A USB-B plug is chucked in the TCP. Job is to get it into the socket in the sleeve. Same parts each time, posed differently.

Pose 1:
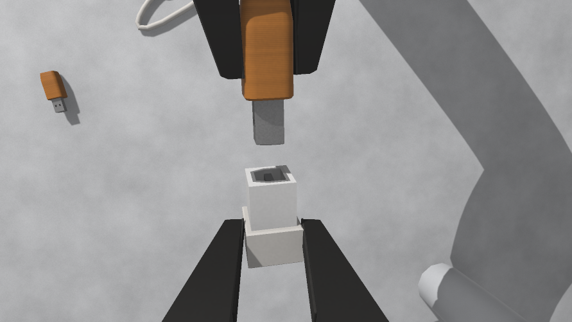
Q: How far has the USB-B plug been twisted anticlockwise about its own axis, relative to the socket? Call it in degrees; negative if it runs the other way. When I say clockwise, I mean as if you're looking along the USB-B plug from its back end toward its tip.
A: 0

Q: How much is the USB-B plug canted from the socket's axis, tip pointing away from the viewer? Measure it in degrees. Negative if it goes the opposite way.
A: 0
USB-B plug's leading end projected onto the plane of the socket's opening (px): x=269, y=175

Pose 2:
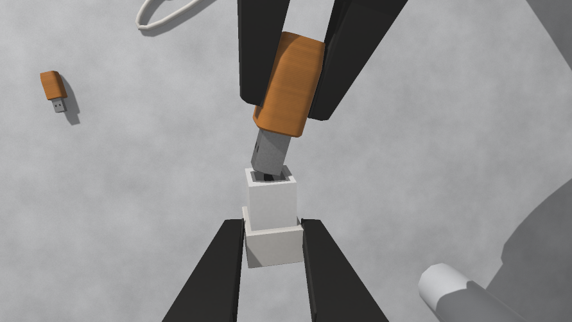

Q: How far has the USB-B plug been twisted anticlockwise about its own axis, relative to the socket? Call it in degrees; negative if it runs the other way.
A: 2

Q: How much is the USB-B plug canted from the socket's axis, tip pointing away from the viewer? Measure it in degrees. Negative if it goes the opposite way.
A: -2
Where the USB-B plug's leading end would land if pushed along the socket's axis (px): x=264, y=174

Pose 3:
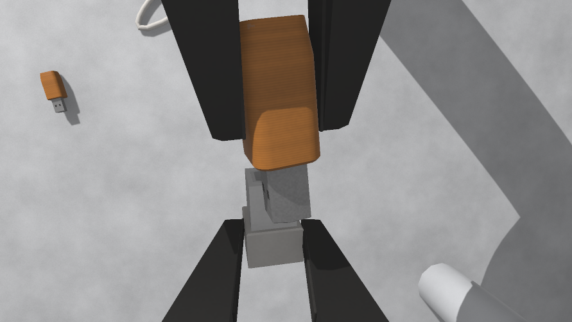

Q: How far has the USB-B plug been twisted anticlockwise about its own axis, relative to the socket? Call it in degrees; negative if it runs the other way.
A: 7

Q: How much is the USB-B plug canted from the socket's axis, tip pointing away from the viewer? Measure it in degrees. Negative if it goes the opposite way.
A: 0
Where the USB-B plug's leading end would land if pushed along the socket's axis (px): x=286, y=222

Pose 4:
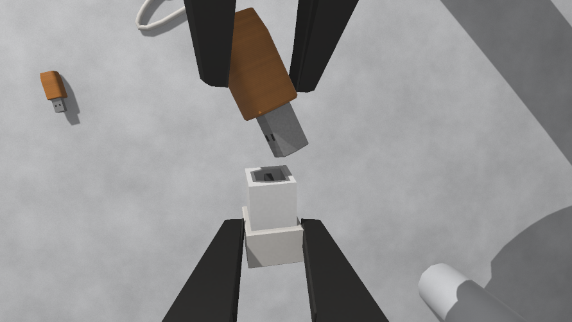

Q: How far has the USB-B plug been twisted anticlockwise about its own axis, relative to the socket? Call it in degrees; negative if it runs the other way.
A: 20

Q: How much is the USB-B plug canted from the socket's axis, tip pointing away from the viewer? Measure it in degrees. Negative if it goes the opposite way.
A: -7
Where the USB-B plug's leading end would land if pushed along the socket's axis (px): x=290, y=178

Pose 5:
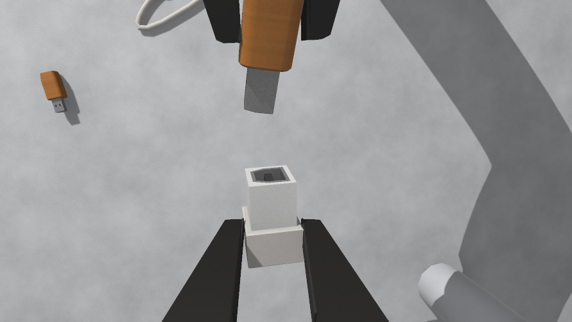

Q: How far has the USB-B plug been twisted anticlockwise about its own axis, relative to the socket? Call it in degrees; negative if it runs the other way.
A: -4

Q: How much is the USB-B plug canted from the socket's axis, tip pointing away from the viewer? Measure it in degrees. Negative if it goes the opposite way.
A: 16
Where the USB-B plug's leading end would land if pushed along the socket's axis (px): x=260, y=175

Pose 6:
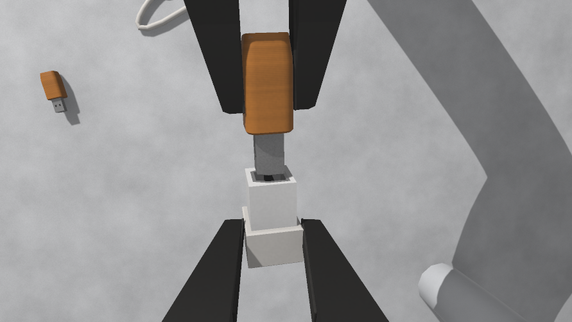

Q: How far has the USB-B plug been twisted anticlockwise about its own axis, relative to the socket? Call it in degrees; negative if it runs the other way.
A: 0

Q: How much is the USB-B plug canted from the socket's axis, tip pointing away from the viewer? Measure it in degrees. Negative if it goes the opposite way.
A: 0
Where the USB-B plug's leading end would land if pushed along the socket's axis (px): x=269, y=175

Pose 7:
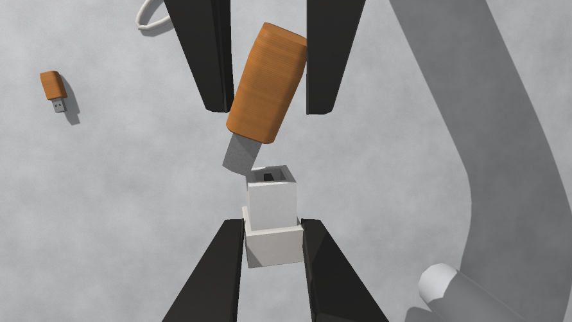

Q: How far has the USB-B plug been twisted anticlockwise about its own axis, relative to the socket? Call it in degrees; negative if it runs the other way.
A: -9

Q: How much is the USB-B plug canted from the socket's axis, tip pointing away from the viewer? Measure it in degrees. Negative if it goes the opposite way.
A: 14
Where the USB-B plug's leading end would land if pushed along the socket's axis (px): x=237, y=179

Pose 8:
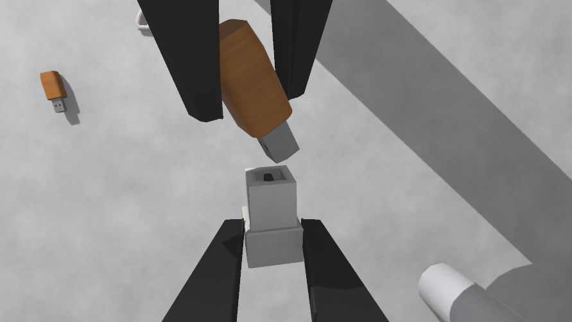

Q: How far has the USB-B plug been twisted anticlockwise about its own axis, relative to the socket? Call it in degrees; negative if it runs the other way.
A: 18

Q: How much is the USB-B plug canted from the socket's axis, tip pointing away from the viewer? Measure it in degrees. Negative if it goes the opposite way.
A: 22
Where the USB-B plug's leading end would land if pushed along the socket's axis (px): x=282, y=173
